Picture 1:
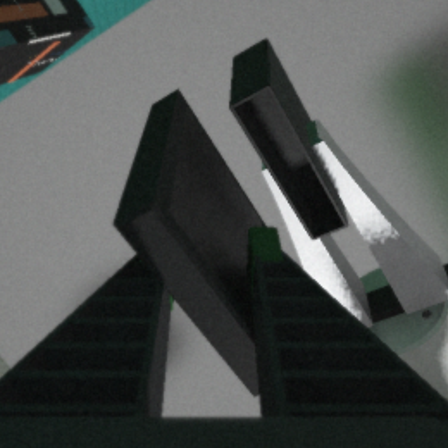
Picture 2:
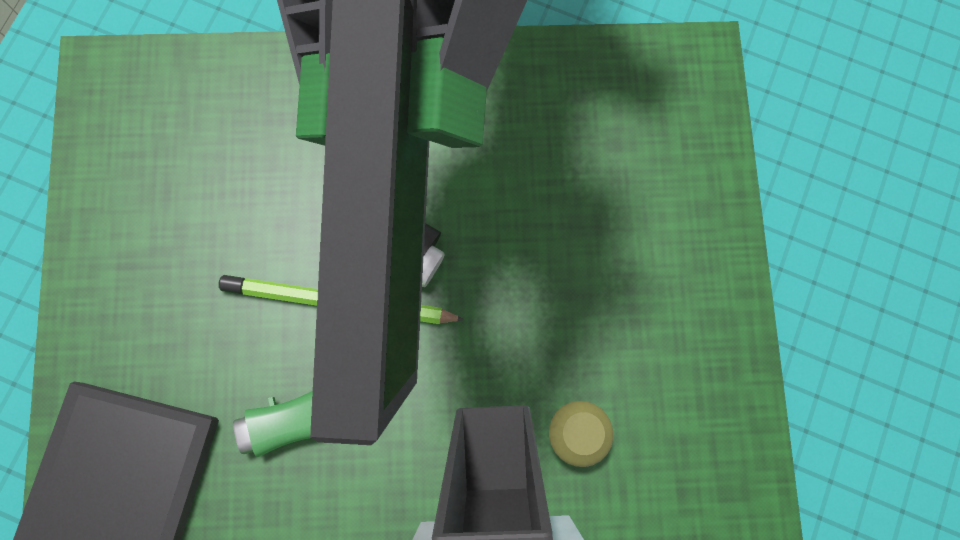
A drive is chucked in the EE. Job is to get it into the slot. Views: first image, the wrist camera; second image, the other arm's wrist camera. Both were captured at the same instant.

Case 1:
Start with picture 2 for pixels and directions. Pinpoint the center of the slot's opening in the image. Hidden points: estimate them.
(492, 454)
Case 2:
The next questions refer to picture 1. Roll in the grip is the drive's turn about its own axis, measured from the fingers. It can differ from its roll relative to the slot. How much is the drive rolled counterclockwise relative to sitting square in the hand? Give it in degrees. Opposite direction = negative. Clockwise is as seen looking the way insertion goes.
31
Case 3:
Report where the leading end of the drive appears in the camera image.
(213, 169)
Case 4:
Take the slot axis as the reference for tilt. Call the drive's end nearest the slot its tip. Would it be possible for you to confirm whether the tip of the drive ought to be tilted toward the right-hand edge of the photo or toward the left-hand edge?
It ought to be tilted toward the right-hand edge.
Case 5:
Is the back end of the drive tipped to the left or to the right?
right
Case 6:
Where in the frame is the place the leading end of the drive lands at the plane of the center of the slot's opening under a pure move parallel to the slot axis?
(214, 162)
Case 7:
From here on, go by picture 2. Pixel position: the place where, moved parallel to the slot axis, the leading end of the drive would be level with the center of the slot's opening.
(375, 431)
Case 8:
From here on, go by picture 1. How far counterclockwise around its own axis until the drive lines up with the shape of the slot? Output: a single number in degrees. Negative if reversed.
0
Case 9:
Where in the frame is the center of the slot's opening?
(293, 171)
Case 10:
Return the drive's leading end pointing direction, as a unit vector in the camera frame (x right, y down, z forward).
[0.01, -0.55, 0.84]
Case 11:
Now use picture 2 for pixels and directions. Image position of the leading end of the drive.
(374, 409)
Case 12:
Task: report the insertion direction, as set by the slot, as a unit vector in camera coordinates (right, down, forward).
[0.05, 1.00, 0.07]
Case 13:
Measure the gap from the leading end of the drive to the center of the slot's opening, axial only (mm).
4.7
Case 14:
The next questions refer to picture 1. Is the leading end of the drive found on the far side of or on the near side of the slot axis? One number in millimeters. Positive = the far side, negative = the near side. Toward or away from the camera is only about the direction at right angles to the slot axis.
-4.4
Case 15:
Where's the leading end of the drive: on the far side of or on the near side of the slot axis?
near side
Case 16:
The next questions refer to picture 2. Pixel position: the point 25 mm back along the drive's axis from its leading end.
(380, 289)
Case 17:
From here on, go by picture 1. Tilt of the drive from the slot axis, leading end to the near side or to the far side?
far side
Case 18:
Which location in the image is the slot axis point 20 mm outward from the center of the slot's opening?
(296, 201)
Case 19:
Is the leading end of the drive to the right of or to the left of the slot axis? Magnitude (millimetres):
30.3 mm left
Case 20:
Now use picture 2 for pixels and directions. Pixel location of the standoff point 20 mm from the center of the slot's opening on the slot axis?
(487, 347)
